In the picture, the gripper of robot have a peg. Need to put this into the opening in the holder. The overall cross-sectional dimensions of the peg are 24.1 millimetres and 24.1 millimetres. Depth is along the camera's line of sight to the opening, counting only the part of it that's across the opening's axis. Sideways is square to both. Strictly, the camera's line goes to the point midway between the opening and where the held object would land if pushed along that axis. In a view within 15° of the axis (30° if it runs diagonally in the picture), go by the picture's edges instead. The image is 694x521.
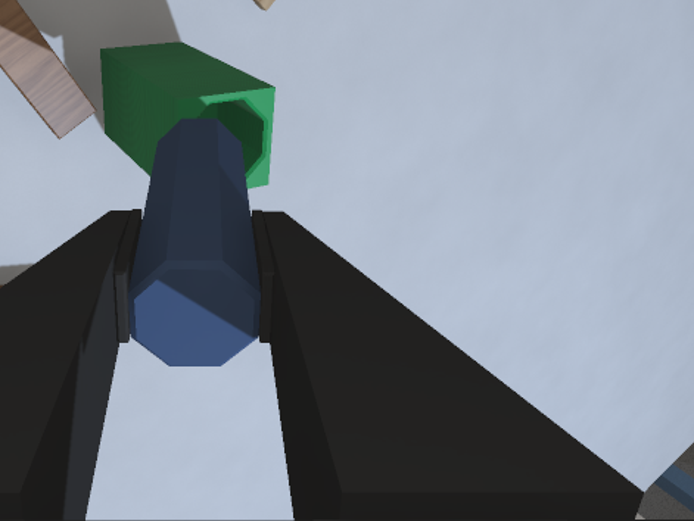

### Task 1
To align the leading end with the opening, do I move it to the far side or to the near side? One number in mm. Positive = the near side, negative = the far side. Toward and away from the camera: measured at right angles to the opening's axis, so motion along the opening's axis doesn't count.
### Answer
-11

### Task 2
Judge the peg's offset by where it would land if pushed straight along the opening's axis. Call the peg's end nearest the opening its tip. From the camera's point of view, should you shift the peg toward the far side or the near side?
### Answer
The far side

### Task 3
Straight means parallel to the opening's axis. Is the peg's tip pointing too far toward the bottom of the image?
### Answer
No

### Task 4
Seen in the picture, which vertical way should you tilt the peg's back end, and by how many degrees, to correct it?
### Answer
Up, 17.0°

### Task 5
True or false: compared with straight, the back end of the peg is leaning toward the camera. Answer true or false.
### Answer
true

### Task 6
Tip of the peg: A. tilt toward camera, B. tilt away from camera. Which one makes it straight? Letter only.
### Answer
A

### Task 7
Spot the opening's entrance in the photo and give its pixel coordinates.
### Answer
x=226, y=145

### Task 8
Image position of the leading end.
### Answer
x=199, y=156

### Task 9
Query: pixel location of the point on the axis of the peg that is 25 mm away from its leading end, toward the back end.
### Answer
x=198, y=193

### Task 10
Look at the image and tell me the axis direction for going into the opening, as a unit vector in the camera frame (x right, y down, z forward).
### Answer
[-0.47, -0.43, 0.77]

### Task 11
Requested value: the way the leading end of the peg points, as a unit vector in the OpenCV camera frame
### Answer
[-0.01, -0.47, 0.88]

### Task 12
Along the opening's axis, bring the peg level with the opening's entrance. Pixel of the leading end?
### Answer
x=188, y=148
